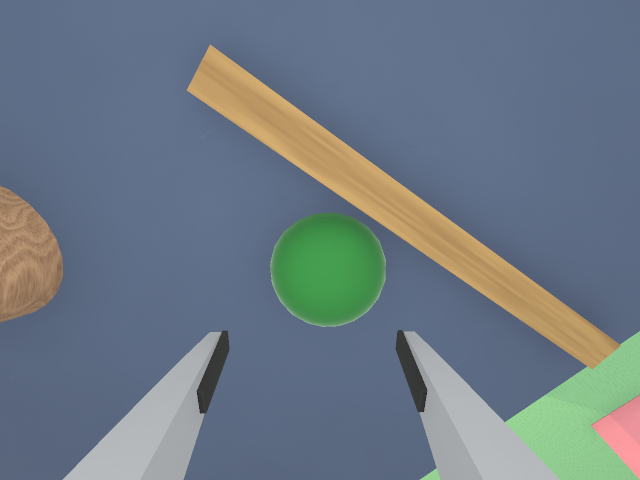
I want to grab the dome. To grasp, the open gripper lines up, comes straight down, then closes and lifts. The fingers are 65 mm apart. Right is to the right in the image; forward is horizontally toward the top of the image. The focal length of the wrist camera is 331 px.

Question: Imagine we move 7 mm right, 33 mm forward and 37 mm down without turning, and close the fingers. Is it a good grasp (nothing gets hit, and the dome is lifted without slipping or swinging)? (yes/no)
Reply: no

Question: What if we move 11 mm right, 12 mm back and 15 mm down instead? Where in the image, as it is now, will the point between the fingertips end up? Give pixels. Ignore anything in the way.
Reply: (338, 341)

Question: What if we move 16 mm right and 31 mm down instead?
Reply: (346, 297)

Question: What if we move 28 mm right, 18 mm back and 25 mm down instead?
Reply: (371, 337)

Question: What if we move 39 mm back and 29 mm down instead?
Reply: (313, 368)

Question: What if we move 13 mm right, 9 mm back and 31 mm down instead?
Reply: (339, 314)

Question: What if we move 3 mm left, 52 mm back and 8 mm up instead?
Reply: (305, 454)
